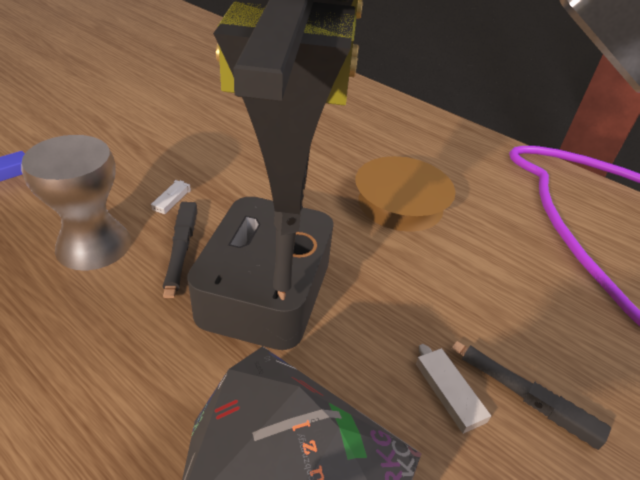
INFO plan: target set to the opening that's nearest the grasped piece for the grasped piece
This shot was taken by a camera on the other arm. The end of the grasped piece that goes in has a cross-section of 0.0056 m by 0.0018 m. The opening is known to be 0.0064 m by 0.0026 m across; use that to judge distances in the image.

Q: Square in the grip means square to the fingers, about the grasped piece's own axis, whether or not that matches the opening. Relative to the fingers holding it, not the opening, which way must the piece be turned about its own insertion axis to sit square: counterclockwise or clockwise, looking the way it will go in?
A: Clockwise
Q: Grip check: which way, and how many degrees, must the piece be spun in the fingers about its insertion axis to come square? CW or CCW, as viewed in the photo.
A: CW 29°
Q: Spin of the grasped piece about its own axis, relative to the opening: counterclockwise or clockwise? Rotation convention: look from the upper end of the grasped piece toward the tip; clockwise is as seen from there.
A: counterclockwise
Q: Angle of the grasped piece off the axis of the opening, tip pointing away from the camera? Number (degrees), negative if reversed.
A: -2
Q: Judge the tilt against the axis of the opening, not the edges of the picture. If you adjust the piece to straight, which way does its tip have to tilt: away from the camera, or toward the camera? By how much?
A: Away from the camera, 2 degrees
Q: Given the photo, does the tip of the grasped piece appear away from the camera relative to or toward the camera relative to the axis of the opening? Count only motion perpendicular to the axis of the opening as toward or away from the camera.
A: toward
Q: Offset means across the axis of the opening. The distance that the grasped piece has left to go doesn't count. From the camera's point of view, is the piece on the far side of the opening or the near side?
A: The near side
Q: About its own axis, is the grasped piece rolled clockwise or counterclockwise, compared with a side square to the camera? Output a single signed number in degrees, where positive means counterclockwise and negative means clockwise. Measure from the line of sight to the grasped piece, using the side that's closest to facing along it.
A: 24
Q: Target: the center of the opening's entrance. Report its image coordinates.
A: (276, 294)
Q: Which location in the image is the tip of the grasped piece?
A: (281, 295)
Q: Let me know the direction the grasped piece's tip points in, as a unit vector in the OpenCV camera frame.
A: [-0.10, 0.76, 0.64]
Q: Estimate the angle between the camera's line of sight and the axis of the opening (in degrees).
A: 42
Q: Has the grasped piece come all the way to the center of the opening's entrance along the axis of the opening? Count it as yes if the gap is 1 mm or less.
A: no
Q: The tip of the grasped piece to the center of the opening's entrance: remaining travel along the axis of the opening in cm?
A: 0.7 cm
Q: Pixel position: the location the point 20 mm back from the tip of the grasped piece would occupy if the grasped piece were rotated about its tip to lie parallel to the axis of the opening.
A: (282, 262)
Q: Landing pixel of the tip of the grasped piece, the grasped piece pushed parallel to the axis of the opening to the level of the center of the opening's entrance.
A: (281, 305)
